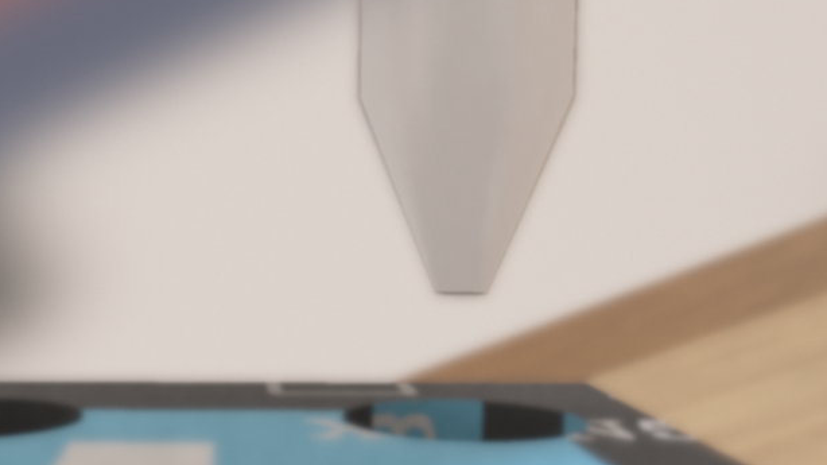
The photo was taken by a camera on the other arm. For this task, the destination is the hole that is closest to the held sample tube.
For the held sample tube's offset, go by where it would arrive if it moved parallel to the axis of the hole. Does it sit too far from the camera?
Yes.
